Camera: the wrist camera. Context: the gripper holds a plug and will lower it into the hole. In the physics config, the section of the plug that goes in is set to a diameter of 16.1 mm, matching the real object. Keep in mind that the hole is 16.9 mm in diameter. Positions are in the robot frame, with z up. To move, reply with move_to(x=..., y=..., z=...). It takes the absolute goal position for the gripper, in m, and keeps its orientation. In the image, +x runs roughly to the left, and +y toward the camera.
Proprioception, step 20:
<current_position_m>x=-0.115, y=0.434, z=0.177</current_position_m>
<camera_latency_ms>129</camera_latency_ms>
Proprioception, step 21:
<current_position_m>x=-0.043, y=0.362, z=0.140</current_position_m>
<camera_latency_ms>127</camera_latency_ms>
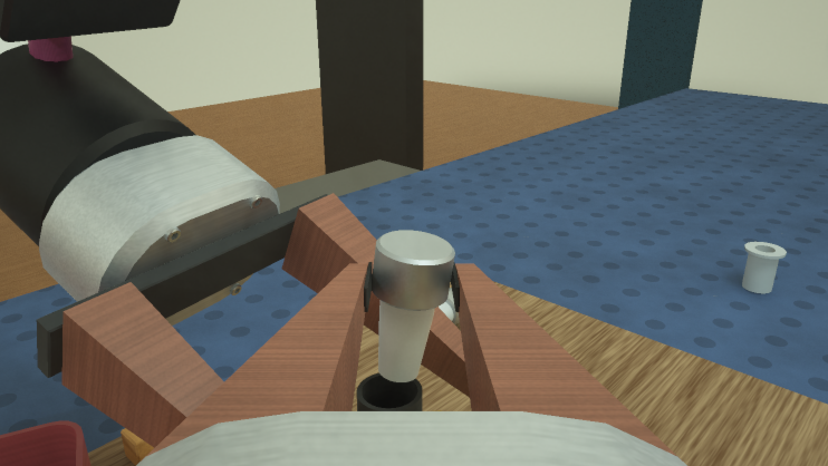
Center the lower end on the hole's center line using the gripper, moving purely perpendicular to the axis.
move_to(x=-0.041, y=0.367, z=0.140)
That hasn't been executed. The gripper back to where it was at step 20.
move_to(x=-0.115, y=0.434, z=0.177)
